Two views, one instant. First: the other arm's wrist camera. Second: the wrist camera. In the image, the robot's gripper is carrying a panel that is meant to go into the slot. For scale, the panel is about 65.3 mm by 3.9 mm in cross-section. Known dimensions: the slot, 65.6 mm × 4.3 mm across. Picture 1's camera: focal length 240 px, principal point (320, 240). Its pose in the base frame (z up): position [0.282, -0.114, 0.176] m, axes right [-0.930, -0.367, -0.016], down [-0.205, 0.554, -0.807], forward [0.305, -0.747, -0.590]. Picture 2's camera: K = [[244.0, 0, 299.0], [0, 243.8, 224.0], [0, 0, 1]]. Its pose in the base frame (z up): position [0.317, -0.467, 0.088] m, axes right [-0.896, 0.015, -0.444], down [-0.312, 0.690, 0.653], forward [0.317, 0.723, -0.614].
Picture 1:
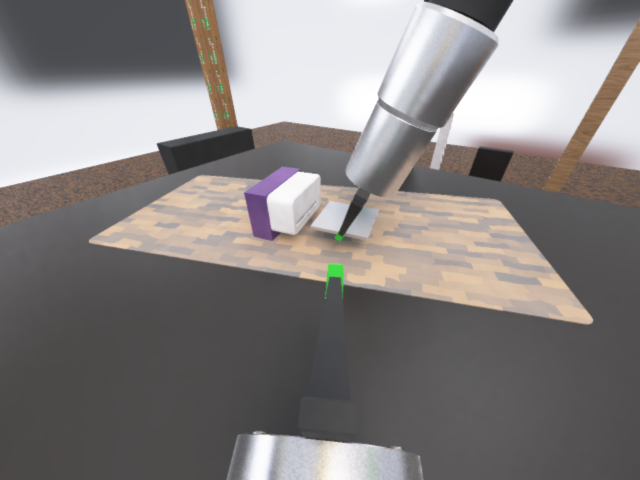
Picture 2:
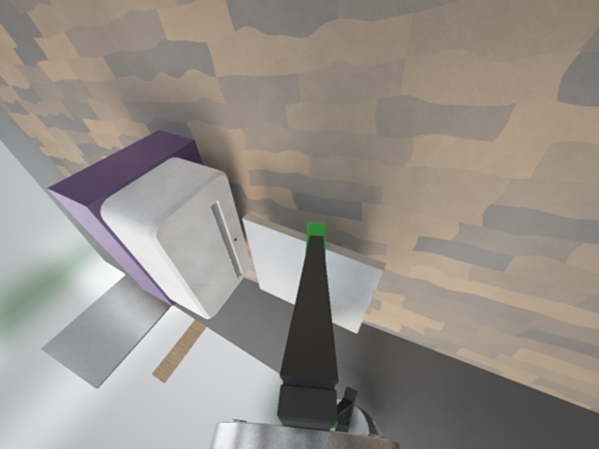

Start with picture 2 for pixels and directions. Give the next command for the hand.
It's lined up and straight, so push it straight in.
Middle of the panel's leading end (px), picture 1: (320, 213)
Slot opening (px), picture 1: (307, 211)
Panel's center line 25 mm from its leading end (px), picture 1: (340, 217)
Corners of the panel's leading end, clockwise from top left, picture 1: (329, 201), (329, 203), (310, 228), (310, 225)
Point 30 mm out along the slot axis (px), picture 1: (330, 215)
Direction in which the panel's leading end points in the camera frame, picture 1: [-0.93, -0.21, 0.31]
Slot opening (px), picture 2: (229, 246)
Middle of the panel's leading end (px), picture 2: (254, 257)
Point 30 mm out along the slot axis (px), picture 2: (273, 264)
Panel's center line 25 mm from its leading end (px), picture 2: (293, 273)
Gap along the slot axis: 18 mm
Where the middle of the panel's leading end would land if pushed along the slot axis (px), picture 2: (229, 246)
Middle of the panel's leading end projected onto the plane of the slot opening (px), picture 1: (307, 211)
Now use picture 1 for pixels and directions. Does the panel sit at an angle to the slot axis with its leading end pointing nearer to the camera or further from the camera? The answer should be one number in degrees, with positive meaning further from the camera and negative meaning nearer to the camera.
0
